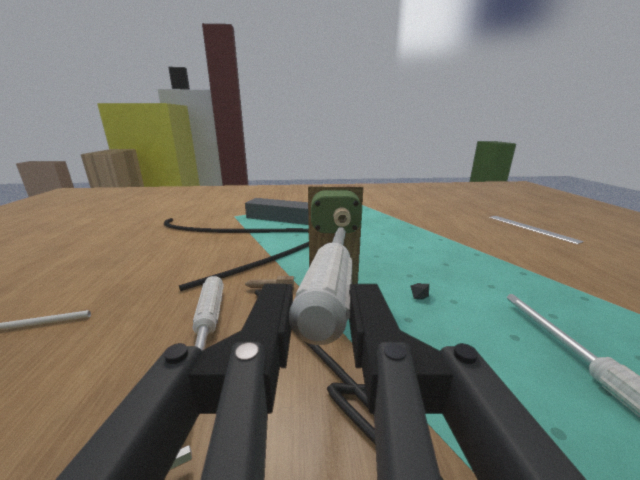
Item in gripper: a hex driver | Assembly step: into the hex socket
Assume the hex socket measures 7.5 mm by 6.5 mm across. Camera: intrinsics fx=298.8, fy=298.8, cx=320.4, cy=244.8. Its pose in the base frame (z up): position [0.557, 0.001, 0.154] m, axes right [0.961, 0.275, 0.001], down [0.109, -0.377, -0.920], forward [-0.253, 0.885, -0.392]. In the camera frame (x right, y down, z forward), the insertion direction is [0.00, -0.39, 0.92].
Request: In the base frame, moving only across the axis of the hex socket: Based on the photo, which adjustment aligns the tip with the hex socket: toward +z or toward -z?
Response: +z
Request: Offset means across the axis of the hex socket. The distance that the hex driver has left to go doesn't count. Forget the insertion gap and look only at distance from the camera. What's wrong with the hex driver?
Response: Too far from the camera.
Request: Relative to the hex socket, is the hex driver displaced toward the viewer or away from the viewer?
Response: Away from the viewer
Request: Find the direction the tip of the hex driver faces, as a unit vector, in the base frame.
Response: [-0.16, 0.97, -0.19]
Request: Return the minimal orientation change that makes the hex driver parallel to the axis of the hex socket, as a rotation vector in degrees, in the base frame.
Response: [10, 3, 6]
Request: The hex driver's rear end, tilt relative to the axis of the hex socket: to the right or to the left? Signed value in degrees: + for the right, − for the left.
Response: -4
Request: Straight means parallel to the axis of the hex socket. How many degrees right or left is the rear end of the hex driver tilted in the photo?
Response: 4° left.
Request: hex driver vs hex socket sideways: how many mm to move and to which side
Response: 2.8 mm, right
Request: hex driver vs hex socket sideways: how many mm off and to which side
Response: 2.8 mm, left
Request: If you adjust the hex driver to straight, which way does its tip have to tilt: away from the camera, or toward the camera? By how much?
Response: Toward the camera, 12 degrees
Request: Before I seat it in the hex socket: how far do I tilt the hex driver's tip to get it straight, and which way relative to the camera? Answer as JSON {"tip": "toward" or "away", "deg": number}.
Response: {"tip": "toward", "deg": 12}
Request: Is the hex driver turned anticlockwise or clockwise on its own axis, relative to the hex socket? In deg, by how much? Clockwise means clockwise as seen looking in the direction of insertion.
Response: Can't tell exactly from this view: probably between 10° clockwise and 18° anticlockwise. I'd look again from closer, or from another side.
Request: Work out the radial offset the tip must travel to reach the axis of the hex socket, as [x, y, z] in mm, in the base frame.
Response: [1.0, 0.3, 8.6]
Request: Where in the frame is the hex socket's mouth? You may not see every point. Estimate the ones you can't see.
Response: (342, 218)
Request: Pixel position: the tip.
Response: (341, 231)
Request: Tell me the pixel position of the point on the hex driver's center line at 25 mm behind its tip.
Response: (339, 237)
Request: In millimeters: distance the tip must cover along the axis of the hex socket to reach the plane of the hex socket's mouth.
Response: 4.2 mm
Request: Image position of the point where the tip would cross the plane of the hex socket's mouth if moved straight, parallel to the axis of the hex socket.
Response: (340, 229)
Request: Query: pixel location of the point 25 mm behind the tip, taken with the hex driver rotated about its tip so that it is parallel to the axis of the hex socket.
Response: (343, 244)
